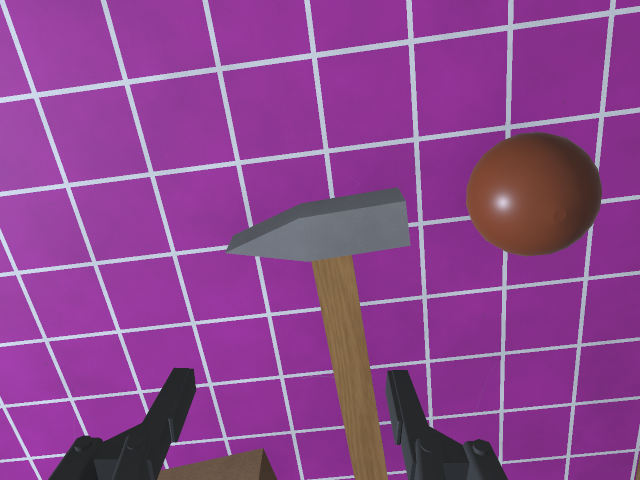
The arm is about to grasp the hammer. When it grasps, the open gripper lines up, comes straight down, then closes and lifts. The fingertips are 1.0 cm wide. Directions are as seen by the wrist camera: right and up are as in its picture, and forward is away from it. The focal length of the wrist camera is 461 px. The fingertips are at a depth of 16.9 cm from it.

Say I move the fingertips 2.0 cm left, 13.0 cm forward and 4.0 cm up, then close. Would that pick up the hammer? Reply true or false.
false

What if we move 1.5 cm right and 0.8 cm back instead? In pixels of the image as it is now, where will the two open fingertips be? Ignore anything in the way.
(231, 386) and (431, 388)

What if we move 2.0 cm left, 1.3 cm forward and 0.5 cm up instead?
(153, 357) and (330, 359)
